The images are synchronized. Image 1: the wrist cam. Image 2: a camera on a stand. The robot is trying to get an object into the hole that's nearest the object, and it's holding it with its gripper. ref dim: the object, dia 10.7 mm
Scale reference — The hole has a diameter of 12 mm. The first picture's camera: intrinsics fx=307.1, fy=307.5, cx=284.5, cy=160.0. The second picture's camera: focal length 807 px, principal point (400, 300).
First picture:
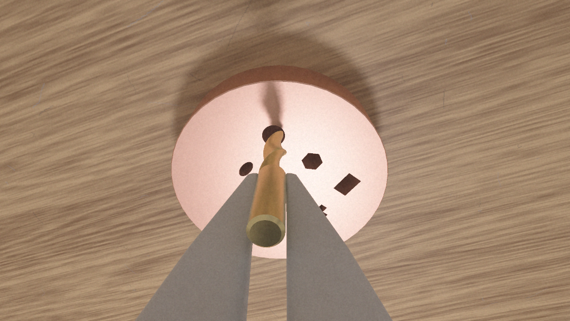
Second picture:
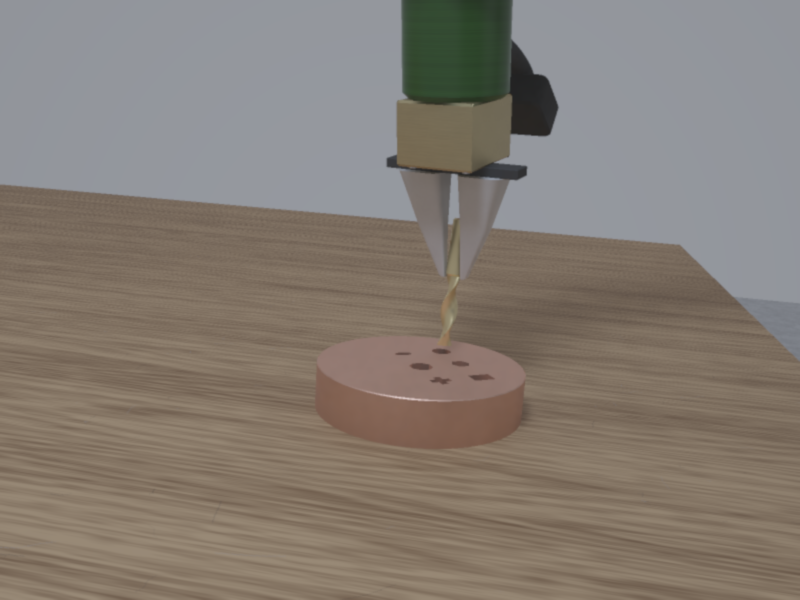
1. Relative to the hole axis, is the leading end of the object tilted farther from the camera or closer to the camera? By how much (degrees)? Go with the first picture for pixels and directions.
farther, 9°

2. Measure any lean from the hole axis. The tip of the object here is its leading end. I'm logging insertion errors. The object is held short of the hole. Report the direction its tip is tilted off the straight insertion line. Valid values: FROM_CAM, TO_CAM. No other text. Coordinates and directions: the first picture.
FROM_CAM
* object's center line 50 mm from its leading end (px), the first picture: (271, 183)
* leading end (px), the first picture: (276, 139)

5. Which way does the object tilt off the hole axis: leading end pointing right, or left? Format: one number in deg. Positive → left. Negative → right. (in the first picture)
-1
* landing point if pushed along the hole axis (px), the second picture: (443, 351)
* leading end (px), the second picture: (444, 345)
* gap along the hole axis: 4.2 mm
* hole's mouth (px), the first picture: (273, 135)
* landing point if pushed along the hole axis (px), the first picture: (276, 135)
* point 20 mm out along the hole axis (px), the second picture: (443, 320)
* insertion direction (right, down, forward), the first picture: [0.00, -0.53, 0.85]
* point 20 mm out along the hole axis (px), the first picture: (272, 155)
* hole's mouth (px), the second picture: (441, 351)
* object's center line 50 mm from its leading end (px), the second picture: (455, 266)

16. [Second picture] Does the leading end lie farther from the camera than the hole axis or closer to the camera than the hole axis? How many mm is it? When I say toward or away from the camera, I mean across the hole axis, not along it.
closer, 0.6 mm
